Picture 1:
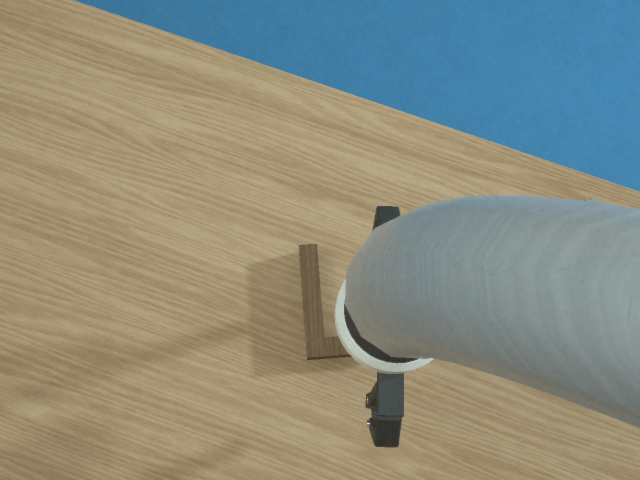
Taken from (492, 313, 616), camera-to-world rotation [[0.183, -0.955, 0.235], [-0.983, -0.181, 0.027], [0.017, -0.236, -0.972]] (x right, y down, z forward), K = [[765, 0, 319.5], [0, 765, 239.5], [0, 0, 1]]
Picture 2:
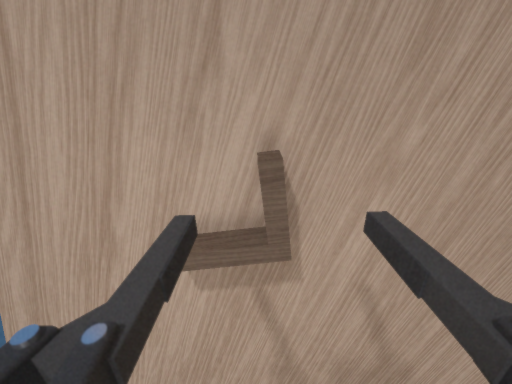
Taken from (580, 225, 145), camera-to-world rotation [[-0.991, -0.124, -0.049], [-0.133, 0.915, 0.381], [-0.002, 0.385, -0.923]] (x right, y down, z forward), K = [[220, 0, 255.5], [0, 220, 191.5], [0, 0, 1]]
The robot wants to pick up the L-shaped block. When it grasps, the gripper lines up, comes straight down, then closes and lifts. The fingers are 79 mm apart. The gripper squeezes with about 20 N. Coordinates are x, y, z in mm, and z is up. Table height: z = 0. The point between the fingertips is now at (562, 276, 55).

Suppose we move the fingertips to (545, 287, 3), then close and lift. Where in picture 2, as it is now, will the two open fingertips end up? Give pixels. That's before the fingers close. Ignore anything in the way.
(238, 201) and (349, 199)

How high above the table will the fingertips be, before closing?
3 mm

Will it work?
Yes
